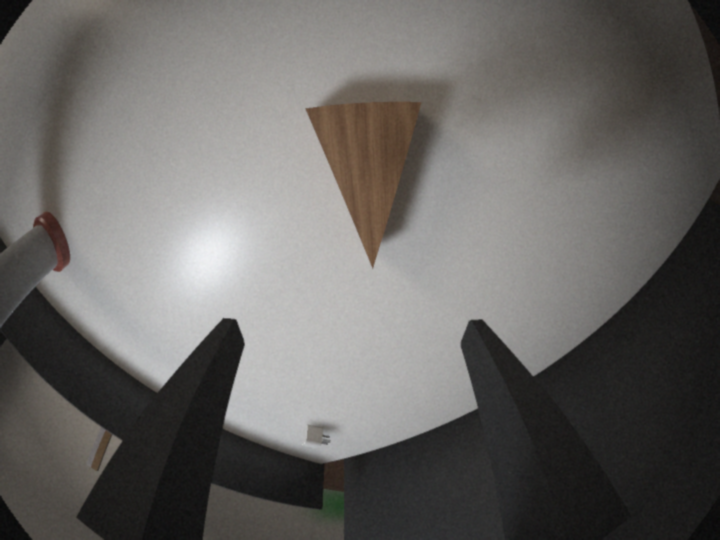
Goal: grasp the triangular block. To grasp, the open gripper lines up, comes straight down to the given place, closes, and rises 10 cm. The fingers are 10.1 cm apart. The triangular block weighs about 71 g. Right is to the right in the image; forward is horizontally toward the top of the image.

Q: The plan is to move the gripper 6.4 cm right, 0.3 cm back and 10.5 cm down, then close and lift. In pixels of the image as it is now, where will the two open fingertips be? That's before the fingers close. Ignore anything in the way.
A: (371, 233) and (490, 237)

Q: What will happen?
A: A finger hits the triangular block on the way in.
